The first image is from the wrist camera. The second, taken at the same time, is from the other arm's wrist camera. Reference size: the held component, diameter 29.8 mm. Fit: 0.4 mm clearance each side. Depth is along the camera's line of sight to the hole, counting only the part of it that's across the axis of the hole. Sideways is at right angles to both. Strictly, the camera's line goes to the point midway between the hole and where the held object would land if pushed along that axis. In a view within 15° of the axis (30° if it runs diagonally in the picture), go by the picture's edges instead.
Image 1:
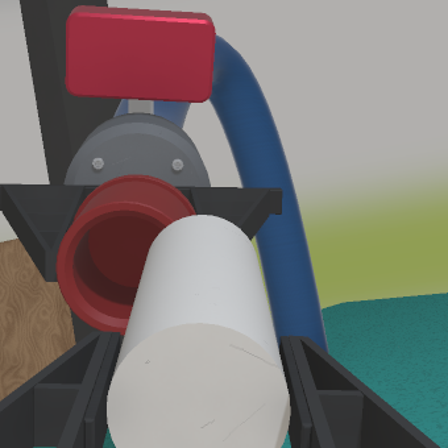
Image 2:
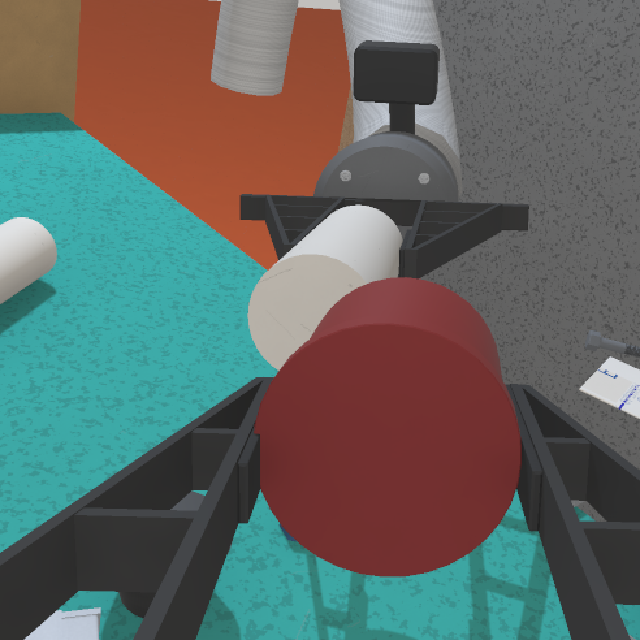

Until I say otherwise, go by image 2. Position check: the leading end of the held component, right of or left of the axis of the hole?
Left
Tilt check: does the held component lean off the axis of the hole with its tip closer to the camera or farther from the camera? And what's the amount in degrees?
0.0°
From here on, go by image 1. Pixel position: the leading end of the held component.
[202, 270]
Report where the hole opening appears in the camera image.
[125, 269]
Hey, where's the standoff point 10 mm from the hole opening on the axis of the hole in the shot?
[121, 279]
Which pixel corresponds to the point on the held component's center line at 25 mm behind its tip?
[201, 297]
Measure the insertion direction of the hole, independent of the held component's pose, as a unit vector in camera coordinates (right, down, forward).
[-0.01, -0.18, 0.98]
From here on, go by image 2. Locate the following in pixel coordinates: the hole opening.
[403, 371]
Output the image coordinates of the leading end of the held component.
[312, 318]
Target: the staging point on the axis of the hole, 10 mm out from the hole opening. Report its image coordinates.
[406, 357]
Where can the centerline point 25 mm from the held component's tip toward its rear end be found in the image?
[329, 294]
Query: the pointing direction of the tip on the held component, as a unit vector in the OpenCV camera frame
[-0.06, 0.19, -0.98]
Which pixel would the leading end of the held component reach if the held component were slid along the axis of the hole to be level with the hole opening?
[297, 341]
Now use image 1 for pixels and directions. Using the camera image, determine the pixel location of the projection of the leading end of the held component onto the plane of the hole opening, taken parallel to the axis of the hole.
[202, 253]
